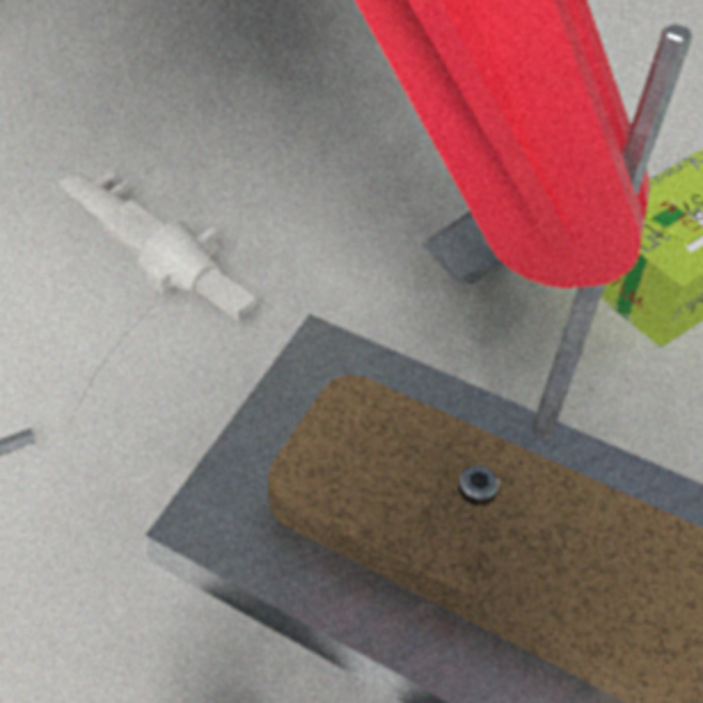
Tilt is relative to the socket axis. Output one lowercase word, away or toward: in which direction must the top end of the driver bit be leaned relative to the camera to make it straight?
toward
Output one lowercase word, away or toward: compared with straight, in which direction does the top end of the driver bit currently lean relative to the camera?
away
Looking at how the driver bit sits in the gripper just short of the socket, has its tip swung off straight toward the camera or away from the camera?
Its tip has swung 2° toward the camera.
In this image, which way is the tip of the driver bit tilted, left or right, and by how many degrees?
Left, 3 degrees
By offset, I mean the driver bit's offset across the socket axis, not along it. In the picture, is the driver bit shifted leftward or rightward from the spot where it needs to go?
It's shifted rightward.
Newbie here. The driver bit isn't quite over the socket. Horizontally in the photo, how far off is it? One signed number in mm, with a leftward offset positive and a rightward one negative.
-7.7 mm
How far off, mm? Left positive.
-7.7 mm
